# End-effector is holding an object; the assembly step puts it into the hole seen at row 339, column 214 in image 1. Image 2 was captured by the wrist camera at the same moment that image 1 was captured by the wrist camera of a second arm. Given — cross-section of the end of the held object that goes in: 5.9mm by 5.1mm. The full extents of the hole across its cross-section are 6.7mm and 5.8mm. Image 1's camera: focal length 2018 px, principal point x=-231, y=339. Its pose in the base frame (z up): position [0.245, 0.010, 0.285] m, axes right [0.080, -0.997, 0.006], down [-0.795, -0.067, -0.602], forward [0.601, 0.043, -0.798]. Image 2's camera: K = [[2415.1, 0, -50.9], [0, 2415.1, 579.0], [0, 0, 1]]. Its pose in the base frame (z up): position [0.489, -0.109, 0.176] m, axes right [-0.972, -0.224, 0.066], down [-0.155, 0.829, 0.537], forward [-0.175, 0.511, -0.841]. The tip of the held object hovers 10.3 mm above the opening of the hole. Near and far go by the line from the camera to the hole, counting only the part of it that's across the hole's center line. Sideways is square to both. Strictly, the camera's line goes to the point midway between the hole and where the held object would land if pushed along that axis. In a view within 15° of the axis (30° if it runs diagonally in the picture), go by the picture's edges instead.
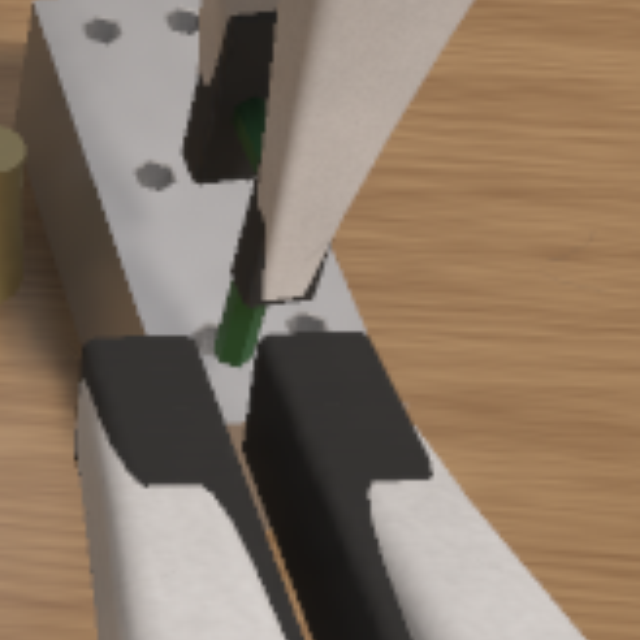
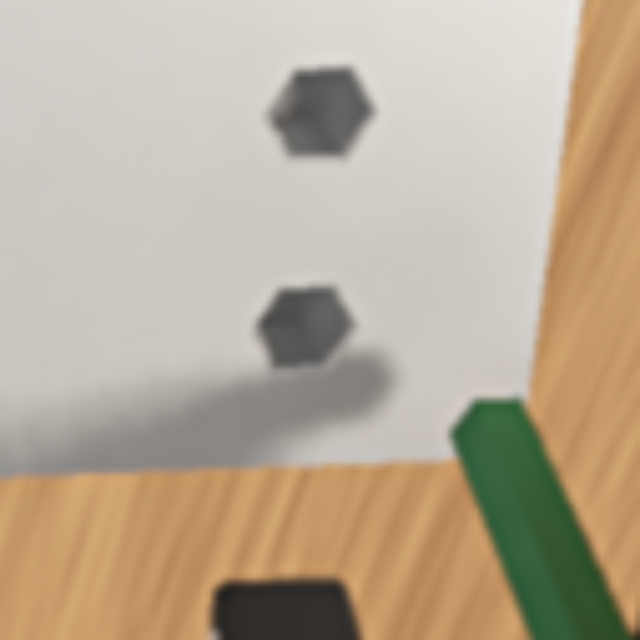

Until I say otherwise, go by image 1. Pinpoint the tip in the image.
x=232, y=354
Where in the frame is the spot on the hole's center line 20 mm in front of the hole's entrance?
x=239, y=258
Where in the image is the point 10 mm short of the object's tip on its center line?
x=244, y=310
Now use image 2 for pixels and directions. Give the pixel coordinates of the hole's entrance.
x=304, y=330
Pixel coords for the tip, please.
x=492, y=429
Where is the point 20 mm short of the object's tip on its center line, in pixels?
x=565, y=601
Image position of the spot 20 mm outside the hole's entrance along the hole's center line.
x=367, y=481
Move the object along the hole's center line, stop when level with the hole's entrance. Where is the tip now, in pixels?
x=453, y=355
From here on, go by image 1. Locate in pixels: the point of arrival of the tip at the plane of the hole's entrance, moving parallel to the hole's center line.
x=219, y=394
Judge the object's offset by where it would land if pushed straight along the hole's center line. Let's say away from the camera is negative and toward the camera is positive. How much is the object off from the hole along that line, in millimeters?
+10.1 mm
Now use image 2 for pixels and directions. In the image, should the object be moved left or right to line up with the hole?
Left
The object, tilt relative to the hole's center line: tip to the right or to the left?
right
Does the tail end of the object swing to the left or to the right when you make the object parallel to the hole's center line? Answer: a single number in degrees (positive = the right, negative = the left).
2
